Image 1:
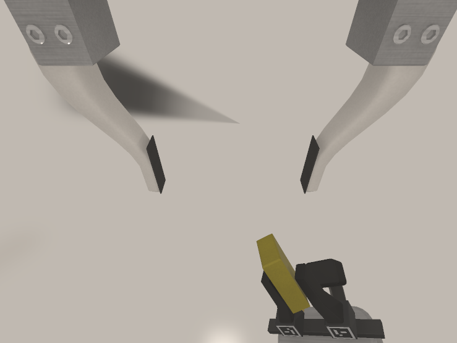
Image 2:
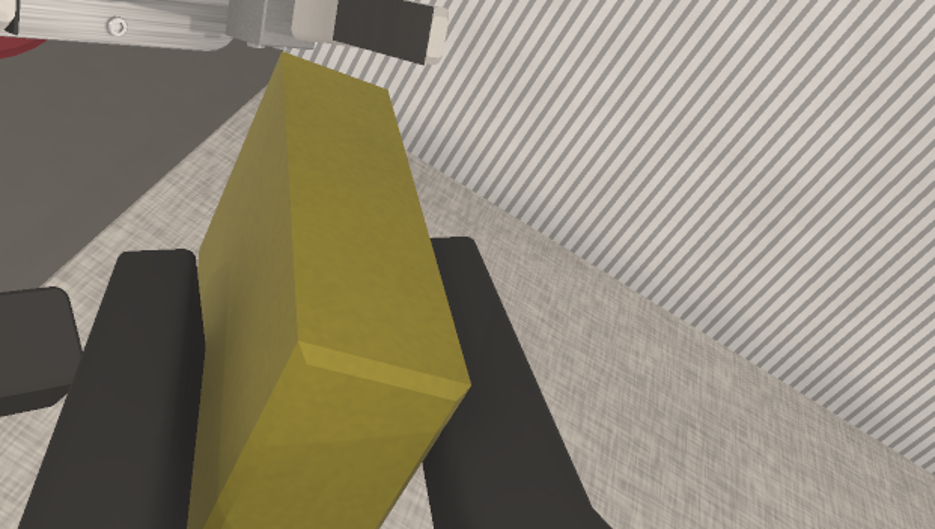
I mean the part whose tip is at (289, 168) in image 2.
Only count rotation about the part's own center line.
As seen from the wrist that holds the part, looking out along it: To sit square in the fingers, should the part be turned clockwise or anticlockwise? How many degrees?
Anticlockwise, 23 degrees

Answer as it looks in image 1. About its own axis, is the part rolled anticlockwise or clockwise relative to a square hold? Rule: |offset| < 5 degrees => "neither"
Anticlockwise
